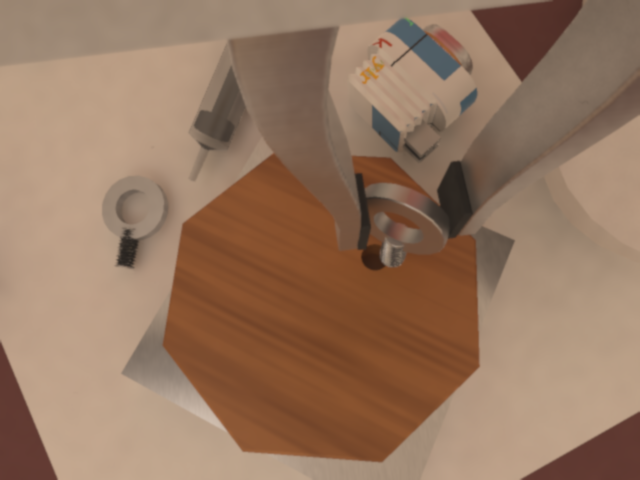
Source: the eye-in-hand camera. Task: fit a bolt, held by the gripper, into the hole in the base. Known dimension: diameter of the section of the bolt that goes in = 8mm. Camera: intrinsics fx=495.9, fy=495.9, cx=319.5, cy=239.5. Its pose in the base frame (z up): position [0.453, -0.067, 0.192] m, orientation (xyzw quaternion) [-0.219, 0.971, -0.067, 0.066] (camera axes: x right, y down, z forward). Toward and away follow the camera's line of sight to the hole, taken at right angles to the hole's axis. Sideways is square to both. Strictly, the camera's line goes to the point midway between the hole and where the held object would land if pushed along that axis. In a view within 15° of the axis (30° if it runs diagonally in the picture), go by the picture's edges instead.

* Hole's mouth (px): (374, 257)
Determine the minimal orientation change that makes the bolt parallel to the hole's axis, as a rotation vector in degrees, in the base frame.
[-6, -3, -1]
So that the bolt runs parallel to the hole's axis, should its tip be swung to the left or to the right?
Left
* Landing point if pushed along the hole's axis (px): (390, 261)
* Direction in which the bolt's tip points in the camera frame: [0.03, 0.42, 0.91]
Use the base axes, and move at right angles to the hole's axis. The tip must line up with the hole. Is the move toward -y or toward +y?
+y
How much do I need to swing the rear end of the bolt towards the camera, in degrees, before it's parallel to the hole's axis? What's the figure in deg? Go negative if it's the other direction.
+6
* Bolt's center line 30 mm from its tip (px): (404, 211)
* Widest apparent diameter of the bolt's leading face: 25 px
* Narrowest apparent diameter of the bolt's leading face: 22 px
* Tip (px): (392, 256)
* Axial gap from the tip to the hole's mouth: 6 mm
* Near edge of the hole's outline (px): (370, 269)
